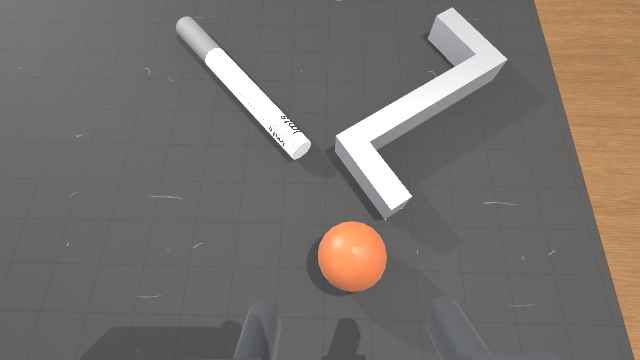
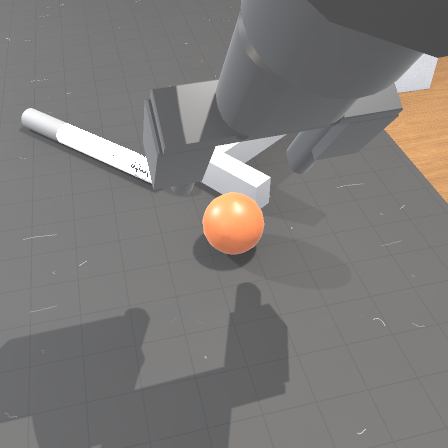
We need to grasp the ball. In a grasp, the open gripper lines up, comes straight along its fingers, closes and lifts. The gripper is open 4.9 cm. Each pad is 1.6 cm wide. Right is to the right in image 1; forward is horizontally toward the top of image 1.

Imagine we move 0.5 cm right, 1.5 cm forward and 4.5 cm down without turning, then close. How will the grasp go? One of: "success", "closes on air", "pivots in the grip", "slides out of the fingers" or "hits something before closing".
closes on air
